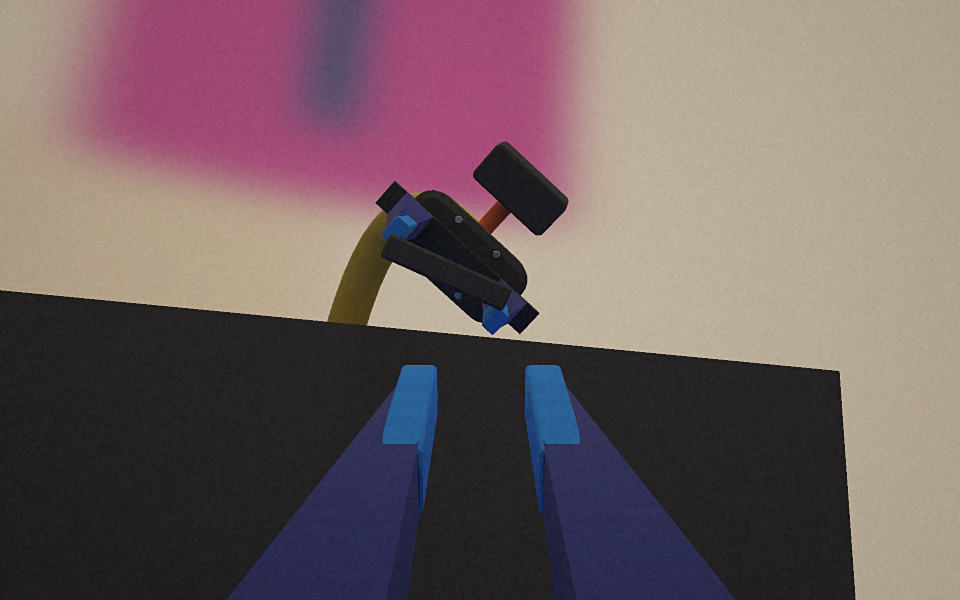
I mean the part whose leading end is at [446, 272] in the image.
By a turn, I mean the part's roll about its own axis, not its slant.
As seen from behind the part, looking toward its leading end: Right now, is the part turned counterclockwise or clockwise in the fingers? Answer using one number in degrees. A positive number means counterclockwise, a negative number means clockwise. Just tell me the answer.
-18.0

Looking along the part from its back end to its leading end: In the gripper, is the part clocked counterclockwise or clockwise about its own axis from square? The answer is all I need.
Clockwise
